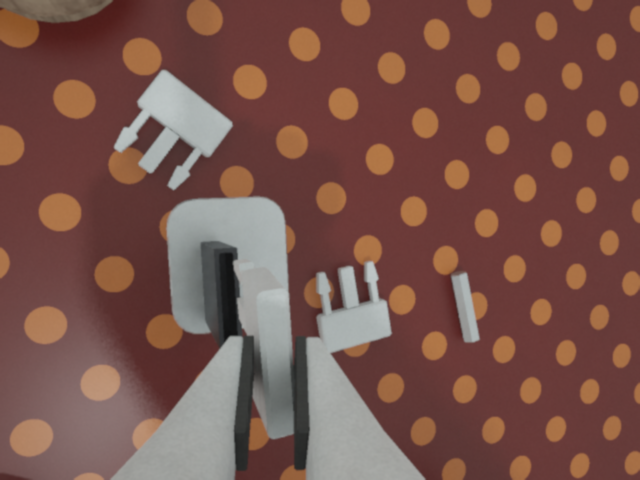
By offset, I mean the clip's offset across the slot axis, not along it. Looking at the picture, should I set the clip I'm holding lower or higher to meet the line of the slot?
lower
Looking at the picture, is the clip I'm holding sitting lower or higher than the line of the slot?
higher
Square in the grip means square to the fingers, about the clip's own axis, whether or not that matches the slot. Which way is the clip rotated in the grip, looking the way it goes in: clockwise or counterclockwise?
counterclockwise
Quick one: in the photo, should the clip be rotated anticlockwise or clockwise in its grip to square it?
It should be rotated clockwise in its grip.
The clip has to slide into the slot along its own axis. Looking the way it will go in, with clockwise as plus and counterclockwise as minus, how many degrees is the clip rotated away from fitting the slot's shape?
-4°
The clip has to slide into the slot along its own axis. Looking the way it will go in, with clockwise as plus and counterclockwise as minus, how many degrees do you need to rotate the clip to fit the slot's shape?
+4°
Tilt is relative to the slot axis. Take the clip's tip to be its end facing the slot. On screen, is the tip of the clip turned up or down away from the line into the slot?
up
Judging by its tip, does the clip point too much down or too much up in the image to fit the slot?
up
